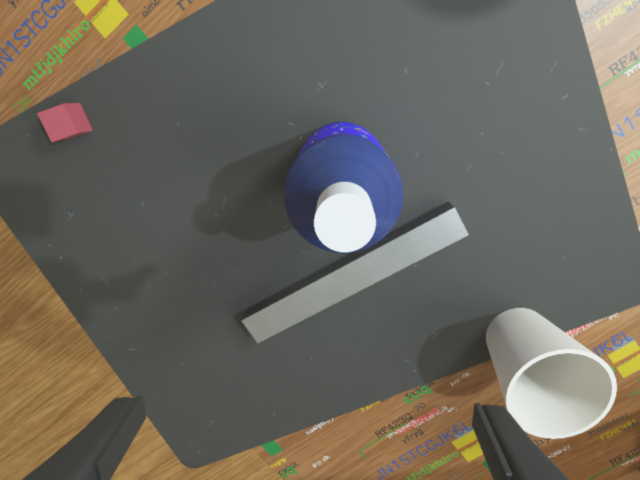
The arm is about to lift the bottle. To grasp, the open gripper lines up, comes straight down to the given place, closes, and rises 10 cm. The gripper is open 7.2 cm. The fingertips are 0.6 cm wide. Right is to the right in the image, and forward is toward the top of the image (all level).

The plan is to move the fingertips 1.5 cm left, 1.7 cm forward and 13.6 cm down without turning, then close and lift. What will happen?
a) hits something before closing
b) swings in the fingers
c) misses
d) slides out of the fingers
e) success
a
